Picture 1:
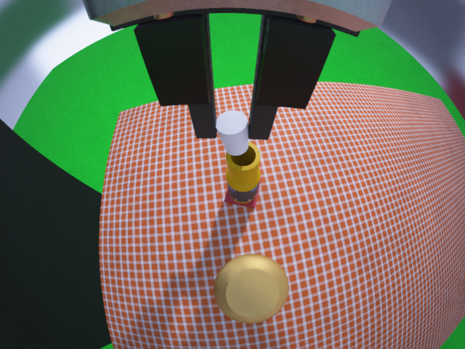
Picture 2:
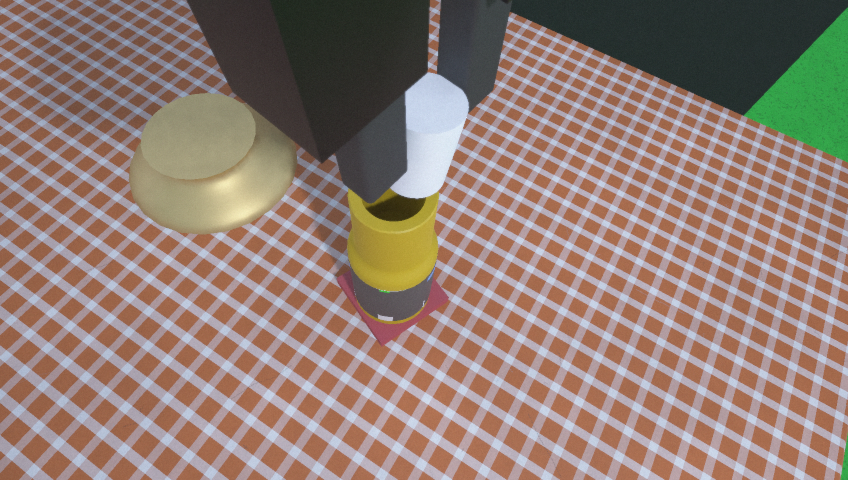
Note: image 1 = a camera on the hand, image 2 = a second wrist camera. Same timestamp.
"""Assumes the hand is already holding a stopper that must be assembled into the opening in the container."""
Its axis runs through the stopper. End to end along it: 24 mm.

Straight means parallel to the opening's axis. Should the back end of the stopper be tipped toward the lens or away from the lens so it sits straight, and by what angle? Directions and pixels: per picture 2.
Toward the lens, 4°
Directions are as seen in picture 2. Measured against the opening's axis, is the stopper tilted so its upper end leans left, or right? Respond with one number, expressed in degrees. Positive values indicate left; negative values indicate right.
-4
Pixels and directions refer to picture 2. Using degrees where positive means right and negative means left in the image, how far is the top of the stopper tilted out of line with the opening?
4°
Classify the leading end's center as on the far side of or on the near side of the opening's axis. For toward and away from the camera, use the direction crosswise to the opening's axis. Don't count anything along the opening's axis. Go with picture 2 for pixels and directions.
Far side
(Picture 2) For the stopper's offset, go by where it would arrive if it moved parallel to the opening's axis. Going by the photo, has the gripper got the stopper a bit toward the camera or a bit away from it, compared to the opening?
A bit away from the camera, 1.5 mm.
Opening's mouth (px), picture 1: (243, 154)
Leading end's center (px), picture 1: (236, 145)
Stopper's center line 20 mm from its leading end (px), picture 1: (232, 126)
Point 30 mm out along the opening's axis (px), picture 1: (243, 127)
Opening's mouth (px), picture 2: (393, 192)
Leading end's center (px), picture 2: (413, 172)
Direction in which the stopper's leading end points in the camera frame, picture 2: [-0.13, 0.51, 0.85]
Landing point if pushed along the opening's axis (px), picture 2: (412, 189)
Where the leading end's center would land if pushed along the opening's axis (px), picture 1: (236, 151)
